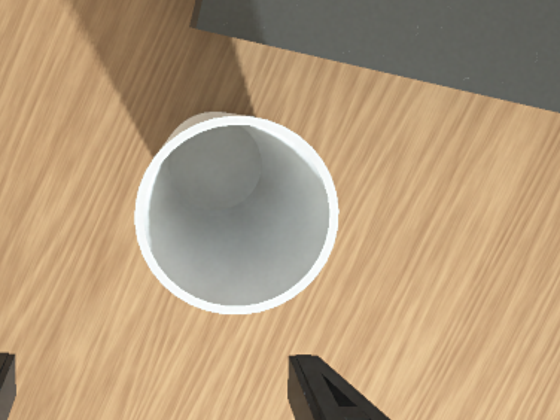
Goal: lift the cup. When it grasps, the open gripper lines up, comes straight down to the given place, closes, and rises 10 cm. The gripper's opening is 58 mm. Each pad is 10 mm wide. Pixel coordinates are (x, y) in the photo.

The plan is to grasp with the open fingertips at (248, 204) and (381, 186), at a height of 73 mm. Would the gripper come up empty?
No.
